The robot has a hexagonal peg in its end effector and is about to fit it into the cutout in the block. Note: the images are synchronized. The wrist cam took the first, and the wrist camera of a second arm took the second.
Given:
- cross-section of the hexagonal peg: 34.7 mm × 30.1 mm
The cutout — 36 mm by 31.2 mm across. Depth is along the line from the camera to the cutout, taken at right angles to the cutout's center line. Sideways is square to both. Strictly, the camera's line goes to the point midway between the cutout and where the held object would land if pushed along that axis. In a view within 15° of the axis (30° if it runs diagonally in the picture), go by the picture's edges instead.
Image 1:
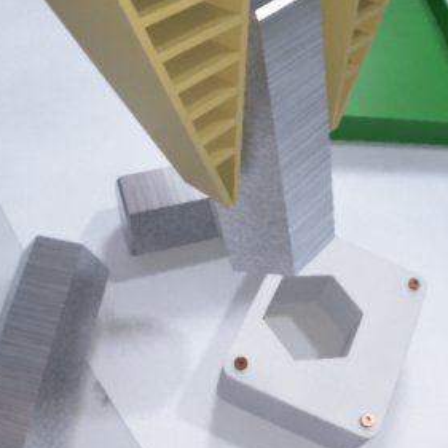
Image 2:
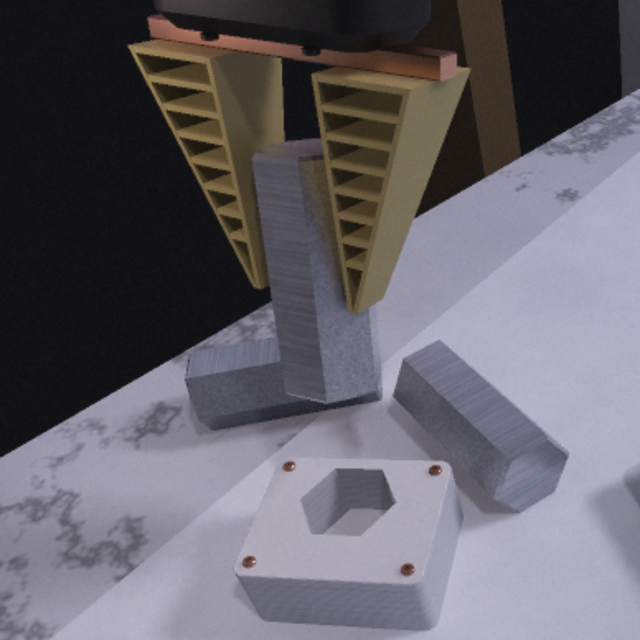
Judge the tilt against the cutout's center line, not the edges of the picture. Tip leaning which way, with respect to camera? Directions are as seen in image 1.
Toward the camera.
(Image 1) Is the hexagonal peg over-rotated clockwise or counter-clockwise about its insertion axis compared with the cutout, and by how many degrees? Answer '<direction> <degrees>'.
clockwise 19
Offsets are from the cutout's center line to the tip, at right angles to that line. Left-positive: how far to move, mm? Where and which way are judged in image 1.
-21.0 mm
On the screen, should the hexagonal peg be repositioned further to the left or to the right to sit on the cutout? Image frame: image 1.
It should be repositioned further to the right.
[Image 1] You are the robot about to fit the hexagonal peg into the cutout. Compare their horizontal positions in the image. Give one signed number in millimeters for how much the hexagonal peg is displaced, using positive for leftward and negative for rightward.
+21.0 mm
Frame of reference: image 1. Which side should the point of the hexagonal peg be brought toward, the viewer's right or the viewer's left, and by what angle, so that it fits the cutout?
The viewer's left, 19°
